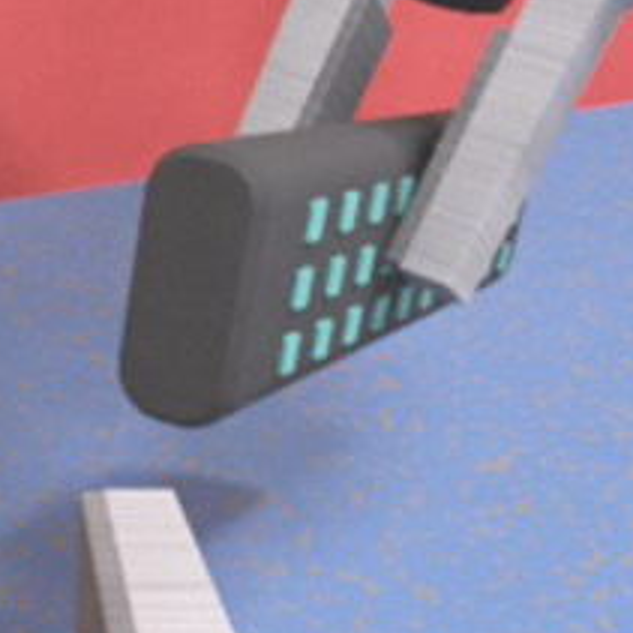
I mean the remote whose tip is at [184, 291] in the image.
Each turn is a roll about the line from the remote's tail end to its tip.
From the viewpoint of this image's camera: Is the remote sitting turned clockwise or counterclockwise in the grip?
Counterclockwise

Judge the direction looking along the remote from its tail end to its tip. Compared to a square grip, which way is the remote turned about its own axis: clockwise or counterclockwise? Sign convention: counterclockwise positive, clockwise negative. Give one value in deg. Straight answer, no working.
-8

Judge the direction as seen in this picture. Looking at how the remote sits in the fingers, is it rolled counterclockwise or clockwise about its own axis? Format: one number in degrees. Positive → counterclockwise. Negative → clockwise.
8

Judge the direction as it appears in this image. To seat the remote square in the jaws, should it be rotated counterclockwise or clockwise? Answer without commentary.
Clockwise

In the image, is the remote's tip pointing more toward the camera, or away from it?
Toward
